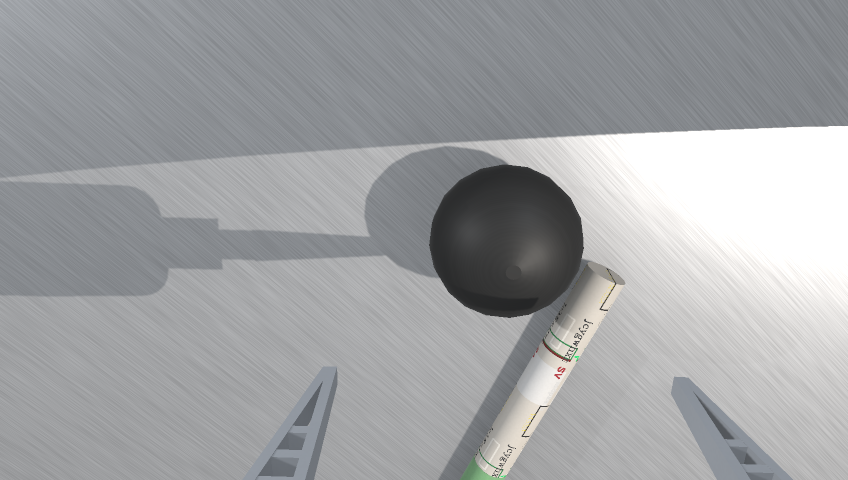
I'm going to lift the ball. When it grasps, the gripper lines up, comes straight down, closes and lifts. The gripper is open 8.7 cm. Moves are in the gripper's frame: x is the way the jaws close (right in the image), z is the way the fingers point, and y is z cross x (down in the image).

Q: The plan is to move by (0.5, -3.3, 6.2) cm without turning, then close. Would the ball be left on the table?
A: Yes.
